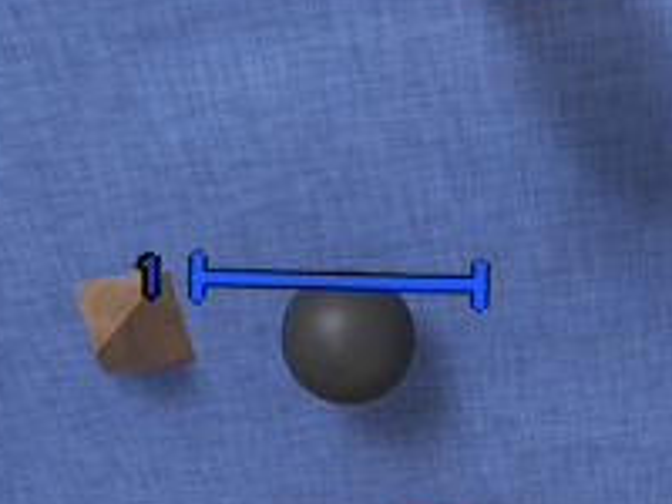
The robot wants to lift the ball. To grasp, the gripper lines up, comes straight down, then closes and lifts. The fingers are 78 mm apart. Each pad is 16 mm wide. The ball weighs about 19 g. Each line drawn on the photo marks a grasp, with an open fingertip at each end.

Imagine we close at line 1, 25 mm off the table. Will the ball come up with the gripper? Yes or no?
No
